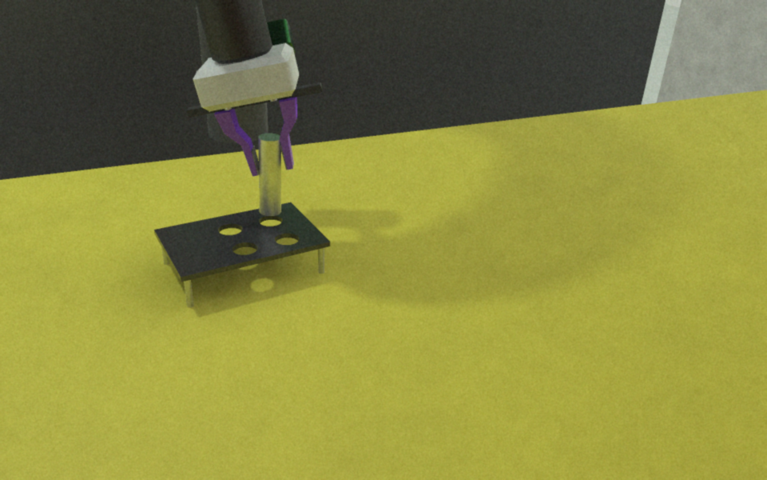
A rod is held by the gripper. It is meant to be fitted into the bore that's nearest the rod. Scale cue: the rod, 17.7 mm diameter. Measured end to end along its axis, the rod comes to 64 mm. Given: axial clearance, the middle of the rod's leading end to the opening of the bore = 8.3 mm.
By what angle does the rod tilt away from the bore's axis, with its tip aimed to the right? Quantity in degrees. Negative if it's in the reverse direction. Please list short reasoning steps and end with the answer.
Tip at x=270, y=211
50 mm back along its center line: x=270, y=154
If it were straight, that would be at x=267, y=154
The difference has a component of 2.3 px to the right
At about 1.29 px/mm, that's 2.3 / 1.29 = 1.8 mm
Its top leans asin(1.8 / 50) = 2° that way, so its tip points to the left
=> -2

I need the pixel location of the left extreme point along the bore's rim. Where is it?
x=259, y=221

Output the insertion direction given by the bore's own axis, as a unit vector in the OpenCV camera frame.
[-0.04, 0.87, 0.49]

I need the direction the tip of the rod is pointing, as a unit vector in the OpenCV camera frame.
[-0.08, 0.87, 0.48]

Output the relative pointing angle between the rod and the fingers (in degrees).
15 degrees

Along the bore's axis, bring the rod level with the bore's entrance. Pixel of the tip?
x=270, y=220

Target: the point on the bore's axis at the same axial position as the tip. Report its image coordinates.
x=270, y=211
